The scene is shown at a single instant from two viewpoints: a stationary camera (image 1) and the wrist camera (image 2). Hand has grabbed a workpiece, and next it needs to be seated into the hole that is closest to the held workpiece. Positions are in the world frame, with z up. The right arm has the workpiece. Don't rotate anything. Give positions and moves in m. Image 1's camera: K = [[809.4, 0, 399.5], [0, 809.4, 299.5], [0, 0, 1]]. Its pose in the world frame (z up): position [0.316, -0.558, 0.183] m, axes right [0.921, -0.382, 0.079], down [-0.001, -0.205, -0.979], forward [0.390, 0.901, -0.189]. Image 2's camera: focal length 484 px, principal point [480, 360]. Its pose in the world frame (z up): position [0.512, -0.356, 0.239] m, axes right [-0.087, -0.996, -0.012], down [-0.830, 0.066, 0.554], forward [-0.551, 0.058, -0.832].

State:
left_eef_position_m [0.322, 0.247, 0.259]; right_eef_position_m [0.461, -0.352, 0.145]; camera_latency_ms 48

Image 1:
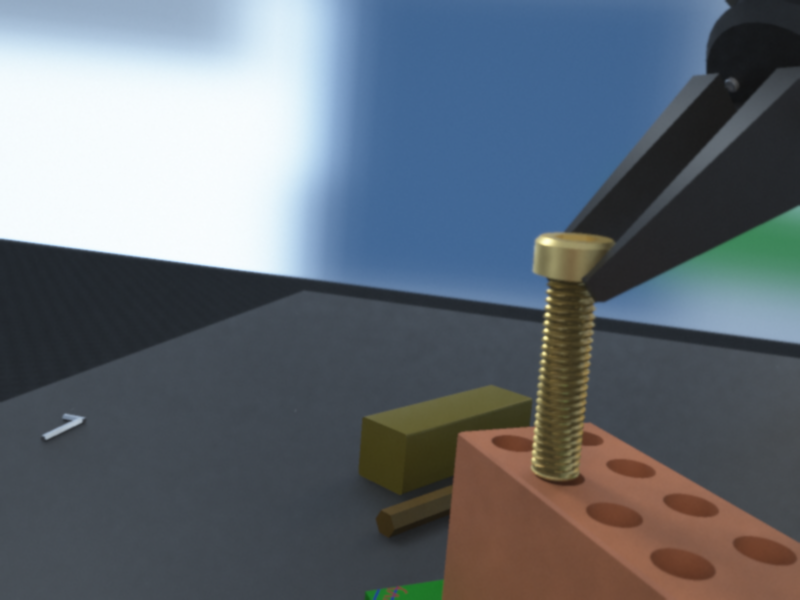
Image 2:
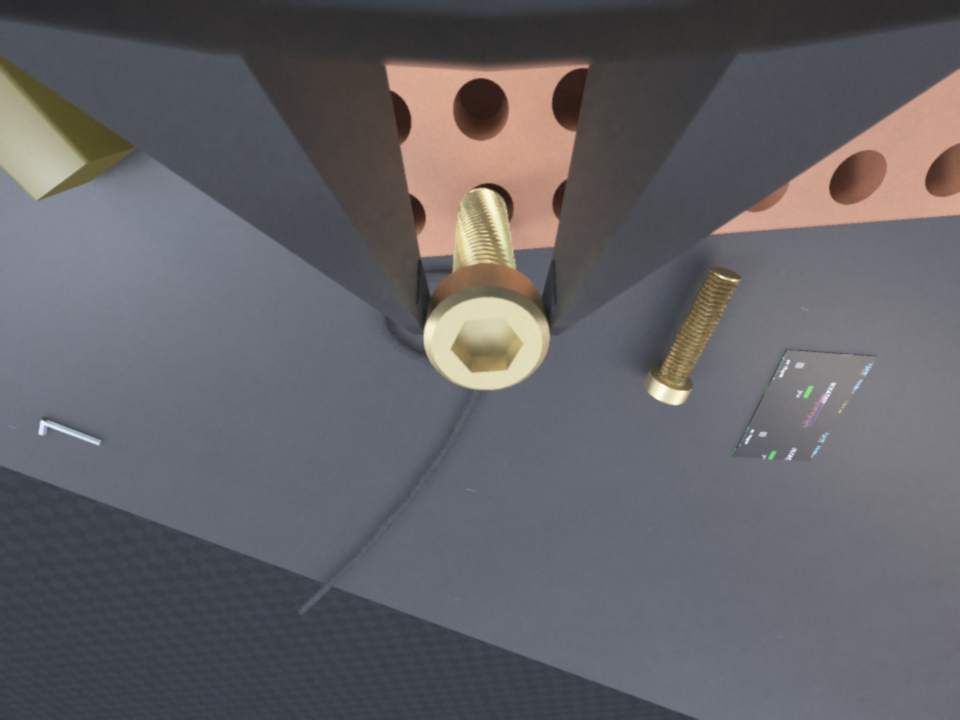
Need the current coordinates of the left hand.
[0.322, 0.247, 0.259]
